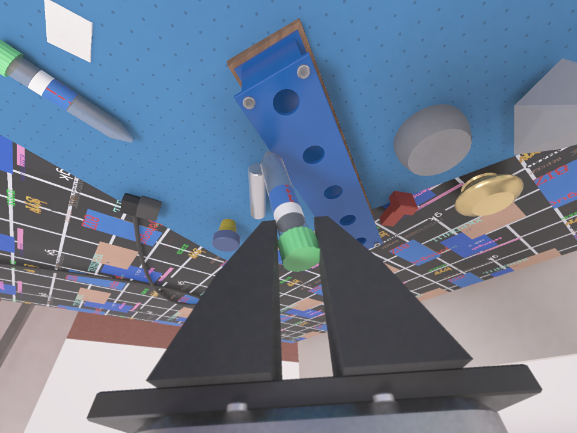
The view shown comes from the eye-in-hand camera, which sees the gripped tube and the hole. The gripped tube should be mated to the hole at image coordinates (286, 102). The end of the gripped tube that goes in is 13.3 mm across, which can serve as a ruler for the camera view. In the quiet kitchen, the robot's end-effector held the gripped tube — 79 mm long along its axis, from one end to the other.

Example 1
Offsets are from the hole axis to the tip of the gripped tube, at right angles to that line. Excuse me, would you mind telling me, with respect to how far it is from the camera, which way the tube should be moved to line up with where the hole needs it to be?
Nearer the camera
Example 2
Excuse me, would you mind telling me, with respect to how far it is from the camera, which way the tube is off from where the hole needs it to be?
Too far from the camera
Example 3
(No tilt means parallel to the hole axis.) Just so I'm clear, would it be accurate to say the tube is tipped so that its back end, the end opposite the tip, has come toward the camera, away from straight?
Yes
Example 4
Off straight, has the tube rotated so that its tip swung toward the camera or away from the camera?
Away from the camera
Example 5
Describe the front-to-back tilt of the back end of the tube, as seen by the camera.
Leaning toward the camera
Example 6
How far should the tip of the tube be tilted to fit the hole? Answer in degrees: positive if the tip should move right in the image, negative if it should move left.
+6°
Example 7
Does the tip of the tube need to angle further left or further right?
Further right
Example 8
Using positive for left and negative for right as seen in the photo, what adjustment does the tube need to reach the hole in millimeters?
-14.8 mm
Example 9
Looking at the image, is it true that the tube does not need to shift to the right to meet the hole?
No
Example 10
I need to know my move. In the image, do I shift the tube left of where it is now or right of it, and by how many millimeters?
Right of it, 14.8 mm
